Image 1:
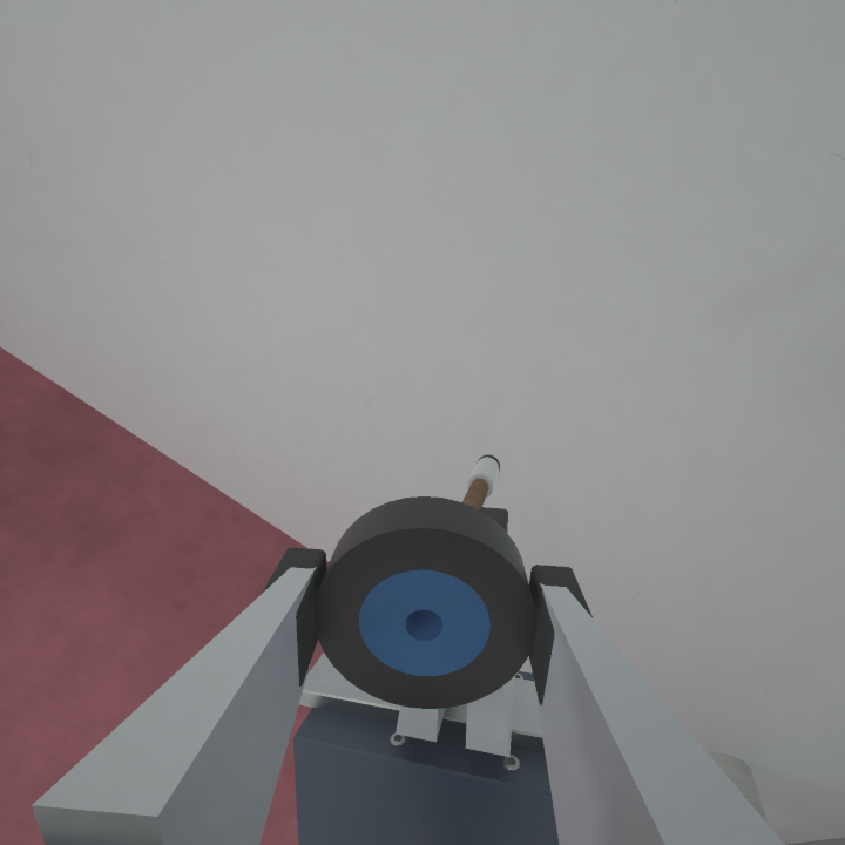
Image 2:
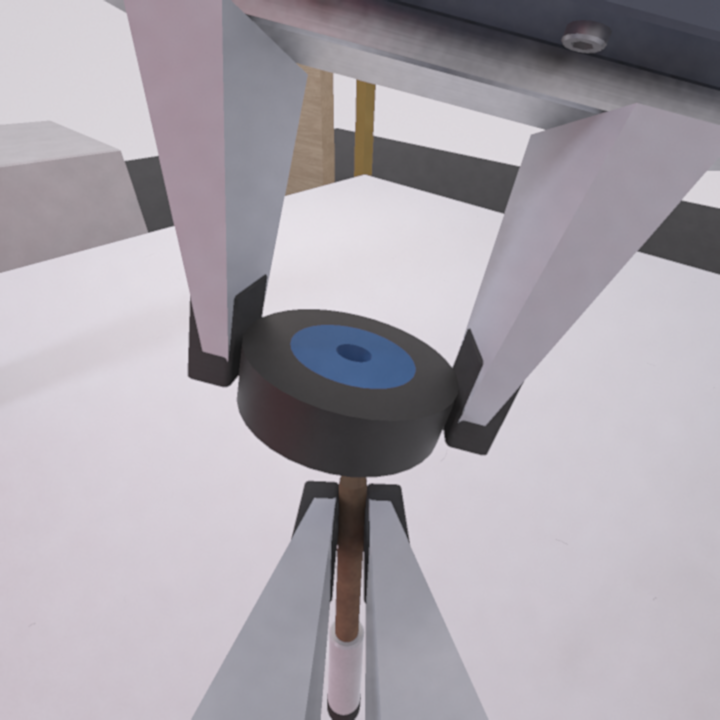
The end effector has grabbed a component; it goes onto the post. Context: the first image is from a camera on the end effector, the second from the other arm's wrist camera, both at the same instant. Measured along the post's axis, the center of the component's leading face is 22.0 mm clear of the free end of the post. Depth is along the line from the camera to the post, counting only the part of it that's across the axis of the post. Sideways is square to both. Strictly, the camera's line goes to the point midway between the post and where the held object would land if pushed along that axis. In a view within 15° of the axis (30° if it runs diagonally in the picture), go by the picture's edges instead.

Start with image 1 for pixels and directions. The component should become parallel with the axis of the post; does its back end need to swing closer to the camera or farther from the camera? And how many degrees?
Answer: 4° closer

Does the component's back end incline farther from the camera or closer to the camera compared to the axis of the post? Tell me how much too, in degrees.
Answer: 4° farther

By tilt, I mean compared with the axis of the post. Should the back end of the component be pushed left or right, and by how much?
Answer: Left, 14°

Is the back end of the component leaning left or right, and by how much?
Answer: Right, 14°

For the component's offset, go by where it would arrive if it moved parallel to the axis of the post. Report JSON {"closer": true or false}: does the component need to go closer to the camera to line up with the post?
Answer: {"closer": true}
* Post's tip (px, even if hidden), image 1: (457, 541)
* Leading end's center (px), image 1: (426, 582)
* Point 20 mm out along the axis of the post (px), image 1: (443, 574)
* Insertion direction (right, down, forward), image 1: [0.24, -0.16, 0.96]
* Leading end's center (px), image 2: (340, 404)
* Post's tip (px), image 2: (353, 480)
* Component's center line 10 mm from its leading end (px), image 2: (350, 368)
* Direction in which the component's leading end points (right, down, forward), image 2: [-0.23, 0.86, 0.45]
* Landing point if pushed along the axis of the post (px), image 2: (338, 483)
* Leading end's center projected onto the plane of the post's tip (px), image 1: (444, 544)

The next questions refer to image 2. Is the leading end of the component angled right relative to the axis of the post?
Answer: No

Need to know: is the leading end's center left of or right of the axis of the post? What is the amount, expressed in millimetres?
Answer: 4 mm left
